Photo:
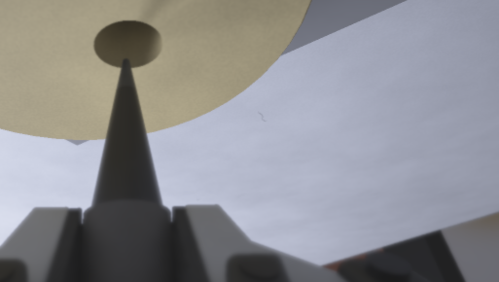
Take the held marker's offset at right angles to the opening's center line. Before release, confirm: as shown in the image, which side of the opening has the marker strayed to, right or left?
Left

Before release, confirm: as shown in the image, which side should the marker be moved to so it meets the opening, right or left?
Right

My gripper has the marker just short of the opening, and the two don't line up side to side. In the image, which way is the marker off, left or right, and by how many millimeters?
Left, 0.7 mm

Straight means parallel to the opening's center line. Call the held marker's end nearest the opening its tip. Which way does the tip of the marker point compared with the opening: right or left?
Right
